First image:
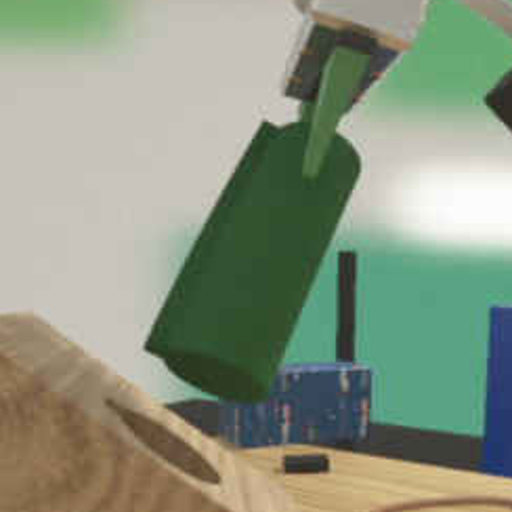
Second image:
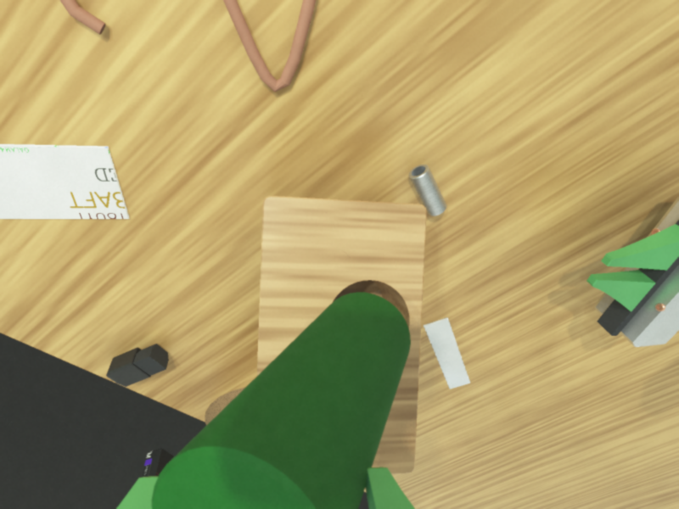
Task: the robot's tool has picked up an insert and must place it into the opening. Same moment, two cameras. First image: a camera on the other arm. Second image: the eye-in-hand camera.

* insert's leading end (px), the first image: (212, 378)
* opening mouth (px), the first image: (171, 446)
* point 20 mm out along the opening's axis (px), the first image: (204, 398)
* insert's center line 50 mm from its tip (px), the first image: (264, 261)
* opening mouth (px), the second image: (368, 322)
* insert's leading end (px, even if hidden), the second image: (364, 336)
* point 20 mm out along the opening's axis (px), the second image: (378, 331)
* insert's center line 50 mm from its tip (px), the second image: (327, 394)
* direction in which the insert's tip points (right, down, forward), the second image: [0.29, -0.19, 0.94]
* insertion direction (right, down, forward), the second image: [-0.15, -0.04, 0.99]
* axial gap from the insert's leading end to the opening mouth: 25.9 mm
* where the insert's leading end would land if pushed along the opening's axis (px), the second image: (353, 324)
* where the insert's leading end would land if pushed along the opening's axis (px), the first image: (169, 439)
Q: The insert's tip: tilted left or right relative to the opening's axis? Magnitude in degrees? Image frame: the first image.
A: right, 12°
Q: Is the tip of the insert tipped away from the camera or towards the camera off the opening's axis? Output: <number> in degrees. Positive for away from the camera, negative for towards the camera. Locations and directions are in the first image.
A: -24
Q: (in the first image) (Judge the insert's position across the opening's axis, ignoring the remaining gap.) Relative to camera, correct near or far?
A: Near
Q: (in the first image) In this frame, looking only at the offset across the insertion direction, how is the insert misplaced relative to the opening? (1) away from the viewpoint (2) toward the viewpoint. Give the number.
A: 1
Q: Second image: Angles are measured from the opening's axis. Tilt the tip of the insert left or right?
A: Left
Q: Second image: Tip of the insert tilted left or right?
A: Right
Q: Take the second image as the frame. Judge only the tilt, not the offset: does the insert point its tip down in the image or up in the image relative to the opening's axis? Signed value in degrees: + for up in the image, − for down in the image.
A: 9
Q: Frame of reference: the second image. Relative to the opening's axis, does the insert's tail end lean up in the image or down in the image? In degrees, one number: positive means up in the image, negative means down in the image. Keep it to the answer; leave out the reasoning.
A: -9
